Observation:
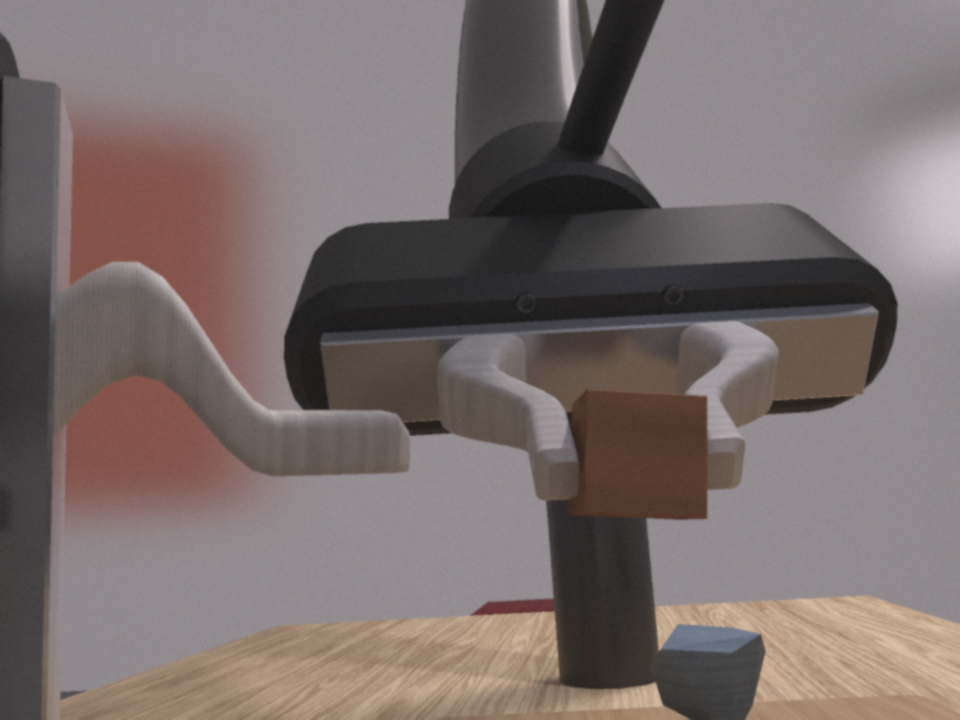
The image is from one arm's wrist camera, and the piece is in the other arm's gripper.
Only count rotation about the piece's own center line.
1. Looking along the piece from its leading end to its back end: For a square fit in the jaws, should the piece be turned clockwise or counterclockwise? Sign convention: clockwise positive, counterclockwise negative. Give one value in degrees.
-6

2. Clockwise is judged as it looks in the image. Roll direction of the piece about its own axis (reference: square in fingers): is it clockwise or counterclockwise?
clockwise

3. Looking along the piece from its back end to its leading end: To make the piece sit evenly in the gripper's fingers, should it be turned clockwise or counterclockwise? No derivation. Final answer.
clockwise

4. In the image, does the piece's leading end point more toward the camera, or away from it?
toward

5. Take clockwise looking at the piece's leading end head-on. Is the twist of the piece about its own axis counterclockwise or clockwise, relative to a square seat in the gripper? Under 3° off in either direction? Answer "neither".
clockwise
